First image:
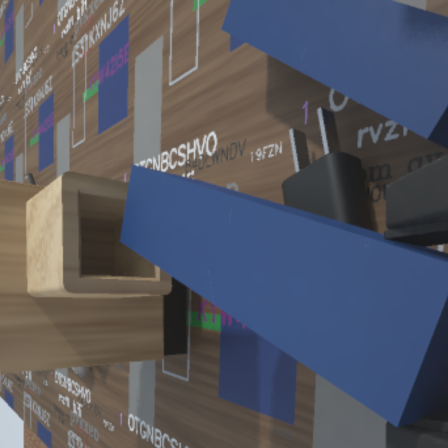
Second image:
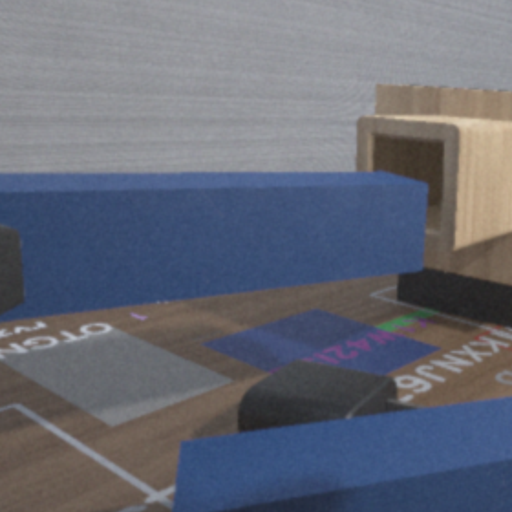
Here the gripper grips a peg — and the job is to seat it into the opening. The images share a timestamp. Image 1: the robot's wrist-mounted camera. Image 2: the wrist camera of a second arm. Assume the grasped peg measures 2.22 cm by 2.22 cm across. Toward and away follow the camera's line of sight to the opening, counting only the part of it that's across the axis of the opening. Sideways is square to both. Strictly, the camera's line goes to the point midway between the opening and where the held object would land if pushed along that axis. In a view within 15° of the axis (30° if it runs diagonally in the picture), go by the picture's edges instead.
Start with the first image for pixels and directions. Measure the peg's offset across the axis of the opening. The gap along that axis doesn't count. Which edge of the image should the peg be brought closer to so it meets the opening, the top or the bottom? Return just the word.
bottom

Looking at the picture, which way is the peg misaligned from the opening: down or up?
Up

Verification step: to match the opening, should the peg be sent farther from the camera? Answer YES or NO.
NO

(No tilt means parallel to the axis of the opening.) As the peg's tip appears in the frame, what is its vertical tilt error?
Tip tilted up

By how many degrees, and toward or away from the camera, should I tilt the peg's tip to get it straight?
10 degrees, toward the camera.

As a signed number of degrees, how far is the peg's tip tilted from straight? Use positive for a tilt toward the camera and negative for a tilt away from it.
-10°

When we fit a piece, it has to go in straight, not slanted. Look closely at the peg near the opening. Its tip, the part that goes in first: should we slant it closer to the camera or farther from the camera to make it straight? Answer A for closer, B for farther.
A
